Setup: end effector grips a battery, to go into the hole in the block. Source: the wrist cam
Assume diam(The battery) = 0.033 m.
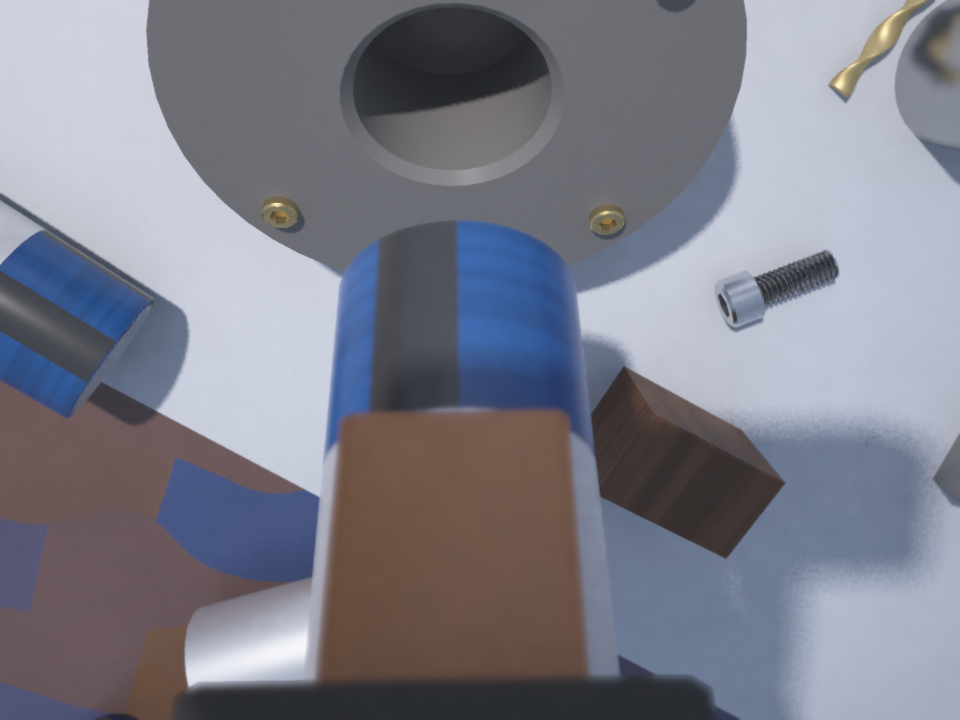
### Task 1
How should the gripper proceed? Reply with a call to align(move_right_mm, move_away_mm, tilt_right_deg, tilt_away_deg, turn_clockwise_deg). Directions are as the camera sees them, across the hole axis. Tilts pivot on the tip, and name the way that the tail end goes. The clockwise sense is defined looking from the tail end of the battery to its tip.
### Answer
align(0.0, 0.0, 1, 0, 0)
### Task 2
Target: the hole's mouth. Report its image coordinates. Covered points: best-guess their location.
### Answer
(452, 104)
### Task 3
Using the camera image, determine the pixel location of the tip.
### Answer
(458, 299)
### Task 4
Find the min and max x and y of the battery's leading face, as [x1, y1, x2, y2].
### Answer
[339, 218, 576, 363]
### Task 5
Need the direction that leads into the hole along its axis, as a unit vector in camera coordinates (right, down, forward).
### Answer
[-0.03, -0.83, 0.55]
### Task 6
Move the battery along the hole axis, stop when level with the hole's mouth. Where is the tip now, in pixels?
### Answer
(452, 104)
